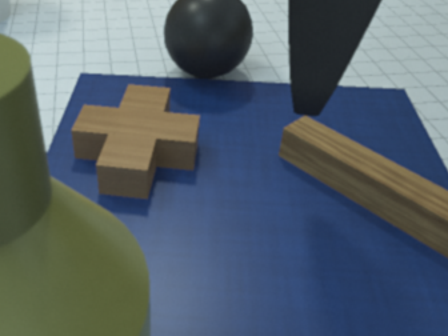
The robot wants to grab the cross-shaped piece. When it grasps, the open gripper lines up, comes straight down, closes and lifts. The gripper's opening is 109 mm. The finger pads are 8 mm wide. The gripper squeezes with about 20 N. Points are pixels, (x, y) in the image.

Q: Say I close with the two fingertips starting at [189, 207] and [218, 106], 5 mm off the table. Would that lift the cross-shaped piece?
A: No.
